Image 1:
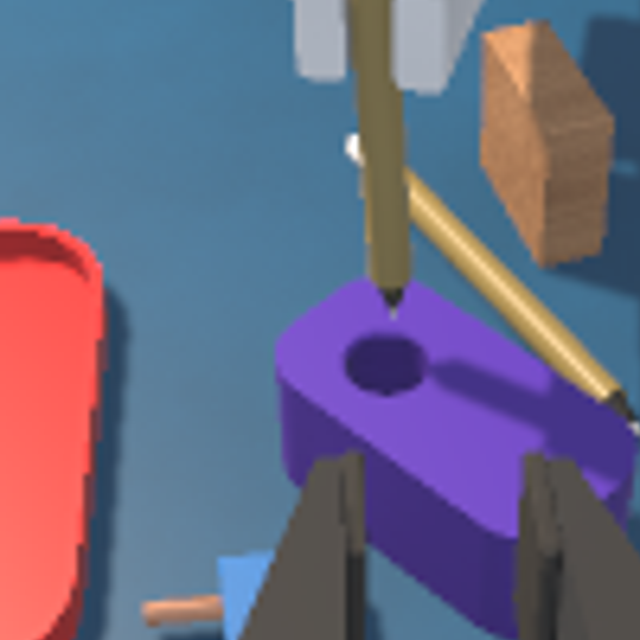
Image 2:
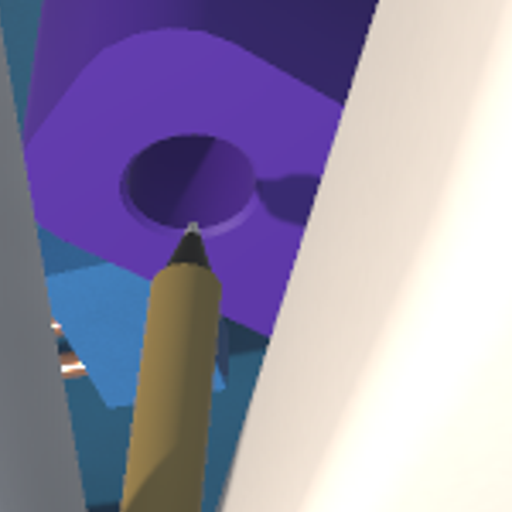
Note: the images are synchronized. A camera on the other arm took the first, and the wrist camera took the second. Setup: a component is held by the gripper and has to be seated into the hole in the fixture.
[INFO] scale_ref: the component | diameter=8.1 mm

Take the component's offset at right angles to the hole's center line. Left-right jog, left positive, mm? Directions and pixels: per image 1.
1 mm

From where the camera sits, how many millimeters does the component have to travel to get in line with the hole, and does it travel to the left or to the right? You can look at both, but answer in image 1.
1 mm, to the left

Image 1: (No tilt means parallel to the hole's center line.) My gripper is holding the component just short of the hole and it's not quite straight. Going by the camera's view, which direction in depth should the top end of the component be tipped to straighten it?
Toward the camera

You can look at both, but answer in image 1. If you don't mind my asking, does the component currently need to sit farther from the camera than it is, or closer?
closer

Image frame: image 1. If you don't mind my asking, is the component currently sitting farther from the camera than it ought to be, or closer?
farther

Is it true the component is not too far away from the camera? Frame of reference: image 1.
No

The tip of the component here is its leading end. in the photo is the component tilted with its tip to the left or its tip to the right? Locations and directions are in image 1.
right

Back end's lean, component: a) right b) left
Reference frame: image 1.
b

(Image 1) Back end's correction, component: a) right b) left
a
